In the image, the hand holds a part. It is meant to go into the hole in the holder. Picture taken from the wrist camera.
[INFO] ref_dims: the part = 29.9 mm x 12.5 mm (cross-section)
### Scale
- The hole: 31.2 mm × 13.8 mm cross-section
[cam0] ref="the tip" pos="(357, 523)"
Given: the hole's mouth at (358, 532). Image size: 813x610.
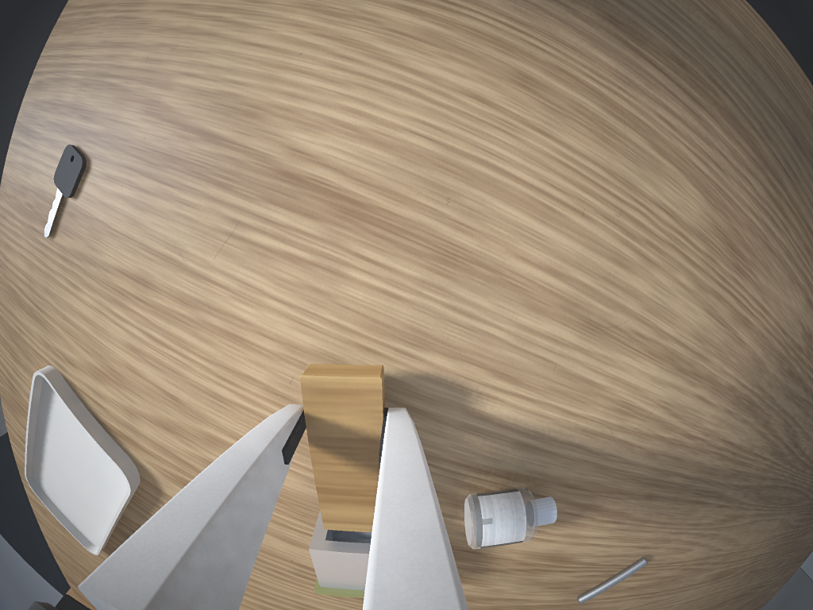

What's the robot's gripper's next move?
It's lined up and straight, so push it straight in.
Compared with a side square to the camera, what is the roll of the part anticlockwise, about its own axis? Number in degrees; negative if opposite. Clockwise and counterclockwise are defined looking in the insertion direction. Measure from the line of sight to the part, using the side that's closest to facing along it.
-11
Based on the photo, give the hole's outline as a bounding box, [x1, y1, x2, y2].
[325, 521, 390, 544]
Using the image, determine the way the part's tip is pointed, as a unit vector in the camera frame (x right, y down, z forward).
[0.00, 0.98, 0.21]
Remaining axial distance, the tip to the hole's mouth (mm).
7.8 mm
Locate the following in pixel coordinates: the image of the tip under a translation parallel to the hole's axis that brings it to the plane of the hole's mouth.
(358, 533)
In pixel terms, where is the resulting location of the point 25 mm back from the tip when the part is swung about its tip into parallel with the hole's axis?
(352, 486)
